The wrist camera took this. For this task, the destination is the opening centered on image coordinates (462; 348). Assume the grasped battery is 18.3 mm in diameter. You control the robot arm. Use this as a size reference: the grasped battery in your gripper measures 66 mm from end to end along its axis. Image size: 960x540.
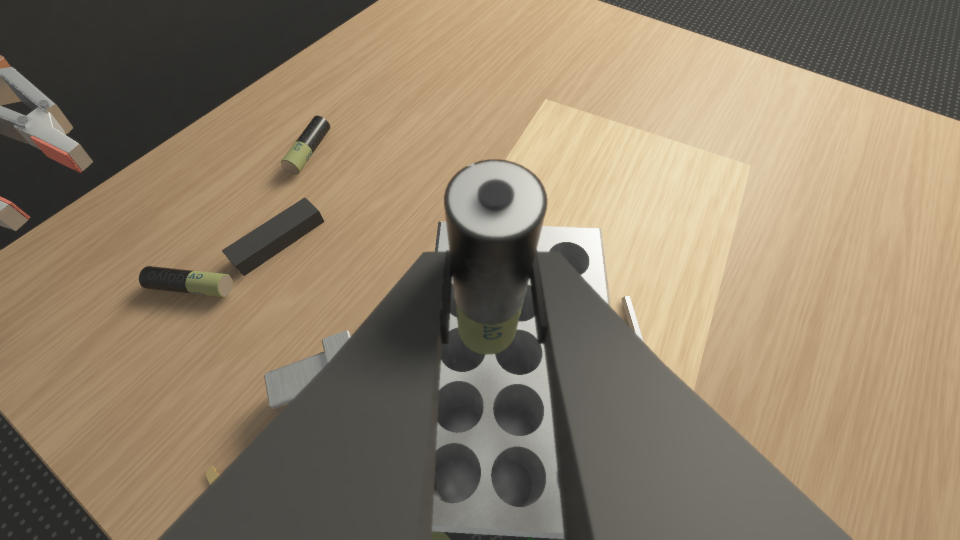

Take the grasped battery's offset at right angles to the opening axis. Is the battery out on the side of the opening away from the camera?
No
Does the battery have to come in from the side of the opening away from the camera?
No
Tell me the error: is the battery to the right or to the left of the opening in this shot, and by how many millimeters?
To the right, 8.8 millimeters
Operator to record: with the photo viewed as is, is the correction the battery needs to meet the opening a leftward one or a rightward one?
Leftward
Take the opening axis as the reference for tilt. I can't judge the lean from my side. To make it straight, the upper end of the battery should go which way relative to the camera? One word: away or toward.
away
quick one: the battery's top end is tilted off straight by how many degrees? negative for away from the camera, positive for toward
+3°
